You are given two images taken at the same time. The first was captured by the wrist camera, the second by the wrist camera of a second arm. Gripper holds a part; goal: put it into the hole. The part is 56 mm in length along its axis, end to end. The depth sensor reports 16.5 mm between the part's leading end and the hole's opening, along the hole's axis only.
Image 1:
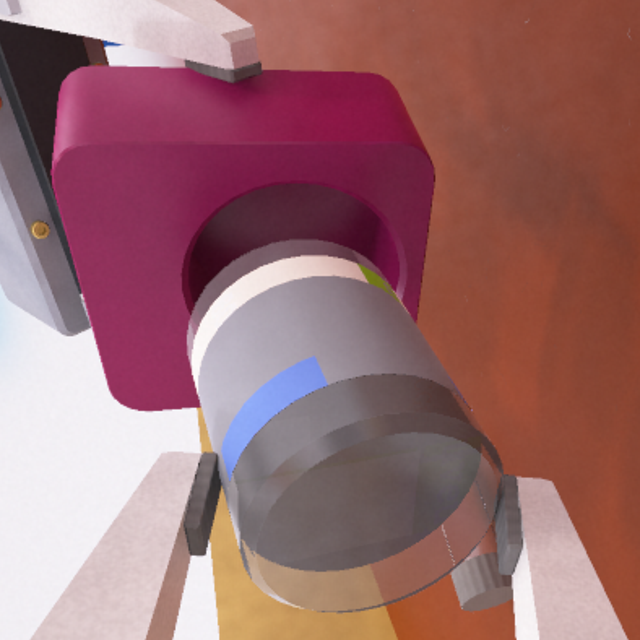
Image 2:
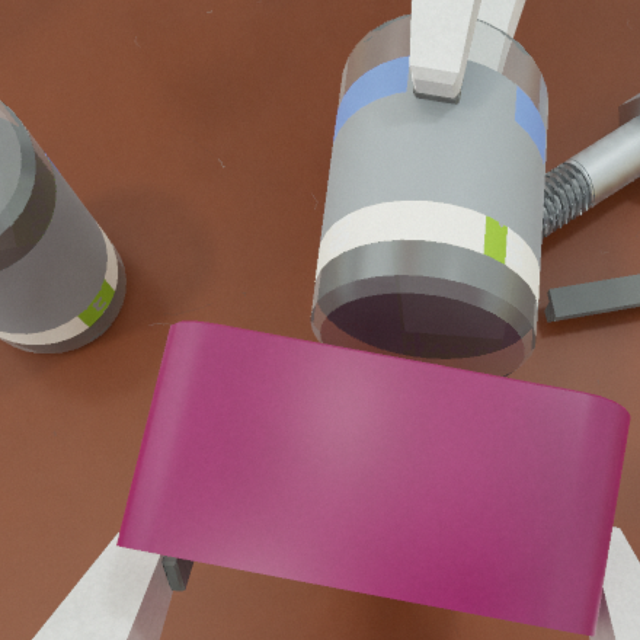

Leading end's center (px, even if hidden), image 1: (295, 334)
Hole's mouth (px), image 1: (298, 285)
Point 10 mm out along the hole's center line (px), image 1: (305, 314)
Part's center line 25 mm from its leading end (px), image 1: (329, 409)
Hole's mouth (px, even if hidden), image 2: (407, 435)
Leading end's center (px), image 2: (423, 348)
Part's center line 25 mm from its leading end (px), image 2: (433, 232)
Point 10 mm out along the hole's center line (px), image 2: (417, 385)
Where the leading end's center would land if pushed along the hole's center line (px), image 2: (406, 431)
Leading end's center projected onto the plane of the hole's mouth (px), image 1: (285, 285)
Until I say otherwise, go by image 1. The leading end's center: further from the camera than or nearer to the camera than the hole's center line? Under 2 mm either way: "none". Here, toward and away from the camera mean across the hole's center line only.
none
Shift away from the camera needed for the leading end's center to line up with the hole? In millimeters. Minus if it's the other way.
+0.5
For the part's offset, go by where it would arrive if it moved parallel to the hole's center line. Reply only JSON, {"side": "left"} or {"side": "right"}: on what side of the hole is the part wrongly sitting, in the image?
{"side": "left"}
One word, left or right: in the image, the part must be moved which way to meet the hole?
right
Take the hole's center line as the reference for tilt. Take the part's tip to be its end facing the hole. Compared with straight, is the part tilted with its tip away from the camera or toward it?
It's tilted with its tip away from the camera.
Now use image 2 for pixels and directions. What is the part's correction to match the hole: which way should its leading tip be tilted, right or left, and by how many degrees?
Left, 6 degrees
